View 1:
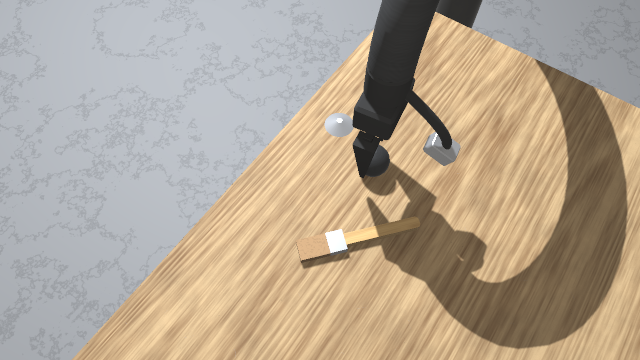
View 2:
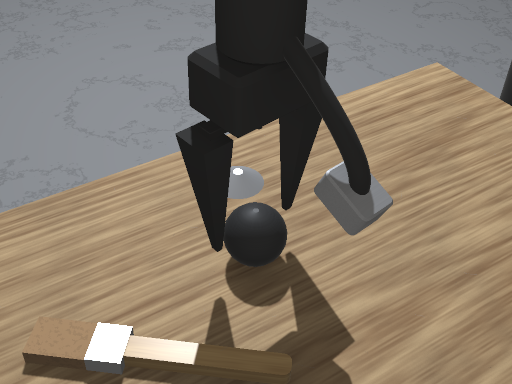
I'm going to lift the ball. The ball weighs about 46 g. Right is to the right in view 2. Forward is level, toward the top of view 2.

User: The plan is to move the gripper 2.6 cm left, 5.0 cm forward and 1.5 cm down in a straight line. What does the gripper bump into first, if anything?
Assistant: Nothing
